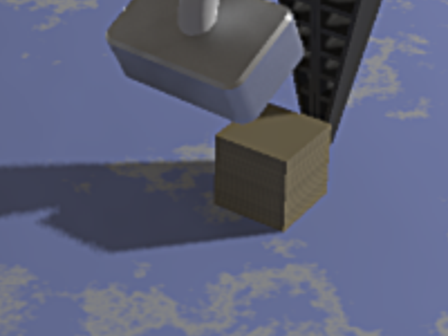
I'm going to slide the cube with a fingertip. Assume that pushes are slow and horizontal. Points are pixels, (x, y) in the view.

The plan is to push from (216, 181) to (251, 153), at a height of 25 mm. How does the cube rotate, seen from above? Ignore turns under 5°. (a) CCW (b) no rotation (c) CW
c
